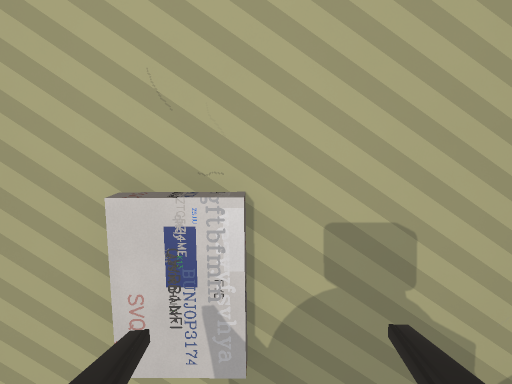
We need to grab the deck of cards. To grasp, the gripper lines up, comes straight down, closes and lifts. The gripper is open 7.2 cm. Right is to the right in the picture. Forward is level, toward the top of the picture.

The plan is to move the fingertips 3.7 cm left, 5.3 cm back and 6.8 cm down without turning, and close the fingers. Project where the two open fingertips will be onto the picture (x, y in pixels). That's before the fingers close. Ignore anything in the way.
[120, 361] and [263, 359]

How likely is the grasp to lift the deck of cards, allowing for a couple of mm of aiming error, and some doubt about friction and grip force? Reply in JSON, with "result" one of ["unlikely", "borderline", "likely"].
{"result": "borderline"}

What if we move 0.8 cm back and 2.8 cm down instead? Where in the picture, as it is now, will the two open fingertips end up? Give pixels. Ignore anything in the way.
[172, 316] and [362, 312]

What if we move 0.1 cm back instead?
[150, 339] and [387, 334]

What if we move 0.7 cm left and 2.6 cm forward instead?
[122, 253] and [367, 247]
